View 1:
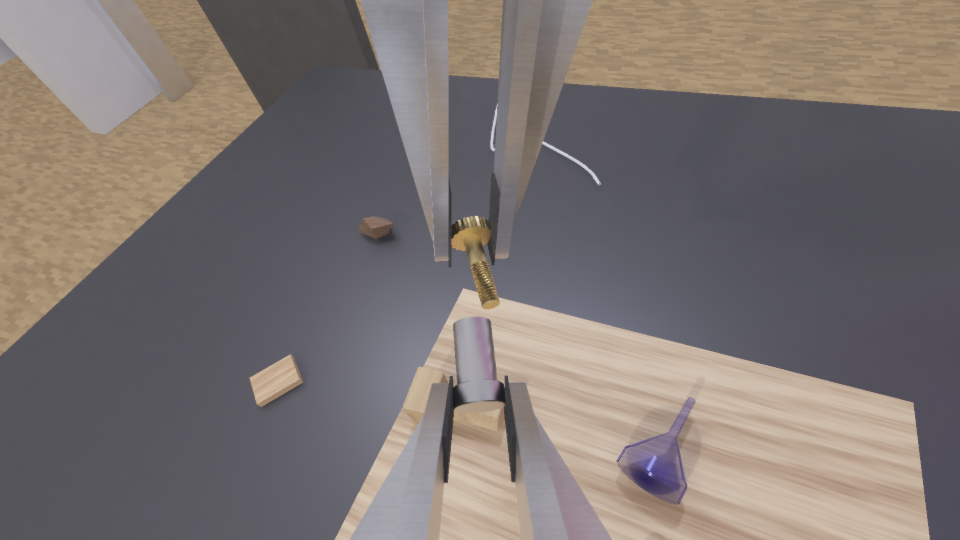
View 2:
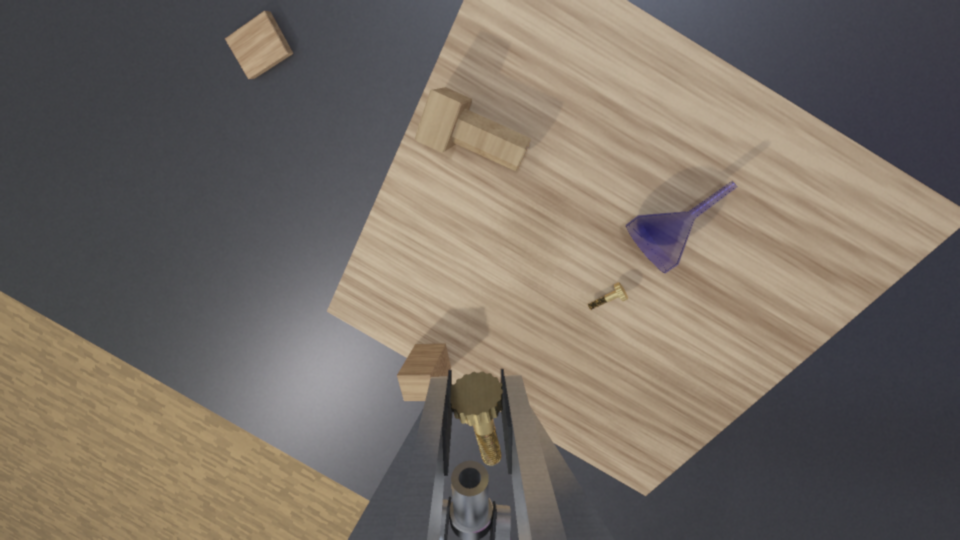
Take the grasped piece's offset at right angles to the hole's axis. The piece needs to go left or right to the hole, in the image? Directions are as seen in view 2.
Left
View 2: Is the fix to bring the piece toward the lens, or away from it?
Toward the lens, 2.5 mm.
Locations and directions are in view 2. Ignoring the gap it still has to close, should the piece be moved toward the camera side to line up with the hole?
Yes
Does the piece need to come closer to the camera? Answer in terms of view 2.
Yes.
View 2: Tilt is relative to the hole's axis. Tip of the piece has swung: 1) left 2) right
2
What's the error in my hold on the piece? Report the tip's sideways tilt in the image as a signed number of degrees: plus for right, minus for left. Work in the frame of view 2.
9°
